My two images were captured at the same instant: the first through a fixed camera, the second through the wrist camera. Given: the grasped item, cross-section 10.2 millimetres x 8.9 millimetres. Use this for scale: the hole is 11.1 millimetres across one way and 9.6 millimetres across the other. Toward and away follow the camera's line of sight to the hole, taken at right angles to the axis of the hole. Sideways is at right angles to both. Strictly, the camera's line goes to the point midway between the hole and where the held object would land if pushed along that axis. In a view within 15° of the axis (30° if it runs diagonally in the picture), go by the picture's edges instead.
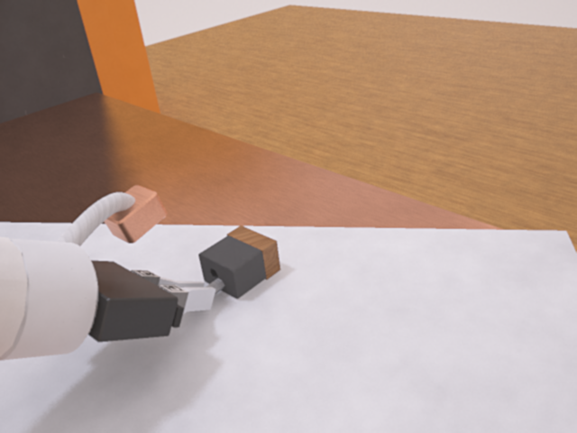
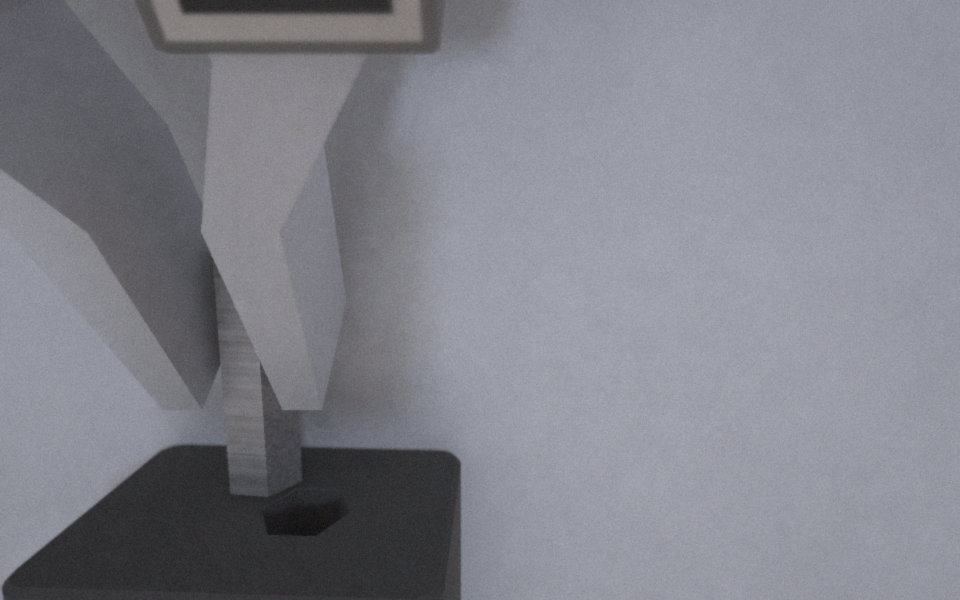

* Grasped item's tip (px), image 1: [220, 283]
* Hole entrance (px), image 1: [213, 273]
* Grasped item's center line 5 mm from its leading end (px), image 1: [216, 286]
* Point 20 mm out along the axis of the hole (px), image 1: [196, 285]
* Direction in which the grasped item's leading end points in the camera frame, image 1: [0.67, -0.47, 0.58]
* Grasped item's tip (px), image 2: [266, 478]
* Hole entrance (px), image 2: [305, 510]
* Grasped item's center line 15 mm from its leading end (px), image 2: [259, 372]
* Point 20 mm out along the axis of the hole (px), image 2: [294, 357]
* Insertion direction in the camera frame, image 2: [-0.01, 0.97, 0.22]
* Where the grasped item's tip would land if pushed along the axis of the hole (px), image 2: [266, 480]
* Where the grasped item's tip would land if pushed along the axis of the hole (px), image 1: [221, 282]
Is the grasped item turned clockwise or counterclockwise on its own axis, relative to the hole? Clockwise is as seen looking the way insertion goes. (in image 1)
Clockwise
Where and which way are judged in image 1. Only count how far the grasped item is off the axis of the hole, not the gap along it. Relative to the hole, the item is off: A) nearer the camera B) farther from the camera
A
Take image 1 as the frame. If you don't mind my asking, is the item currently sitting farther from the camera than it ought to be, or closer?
closer
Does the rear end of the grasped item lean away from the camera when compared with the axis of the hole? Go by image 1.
Yes
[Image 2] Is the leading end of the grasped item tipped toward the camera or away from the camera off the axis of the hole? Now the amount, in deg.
Toward, 2 degrees
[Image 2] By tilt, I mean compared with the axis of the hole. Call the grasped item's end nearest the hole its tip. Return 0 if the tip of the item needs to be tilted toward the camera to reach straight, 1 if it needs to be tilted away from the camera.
1
